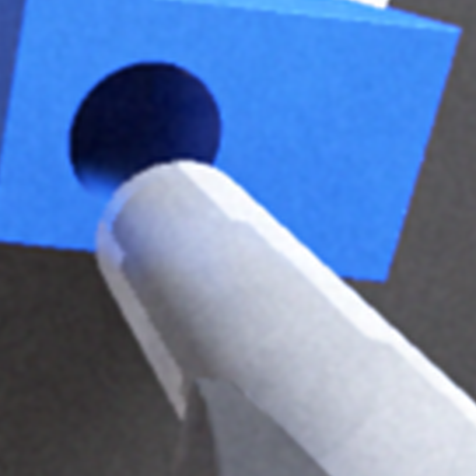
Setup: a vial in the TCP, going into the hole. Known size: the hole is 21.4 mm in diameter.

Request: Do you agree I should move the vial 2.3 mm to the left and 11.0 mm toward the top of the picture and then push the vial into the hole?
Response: Yes. It's already straight, so go ahead.
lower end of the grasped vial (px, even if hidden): (172, 237)
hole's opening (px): (144, 138)
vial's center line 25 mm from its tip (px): (219, 298)
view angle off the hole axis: 18 degrees
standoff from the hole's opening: 11.0 mm
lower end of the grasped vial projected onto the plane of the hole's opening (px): (153, 215)
